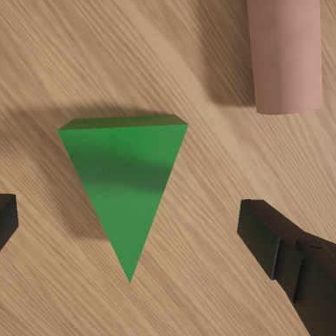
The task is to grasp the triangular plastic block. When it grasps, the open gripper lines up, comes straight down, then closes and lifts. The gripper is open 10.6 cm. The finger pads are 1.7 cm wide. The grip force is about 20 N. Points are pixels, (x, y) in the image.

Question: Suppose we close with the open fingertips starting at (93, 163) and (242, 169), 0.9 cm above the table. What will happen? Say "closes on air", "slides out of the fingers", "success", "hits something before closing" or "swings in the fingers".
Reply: hits something before closing
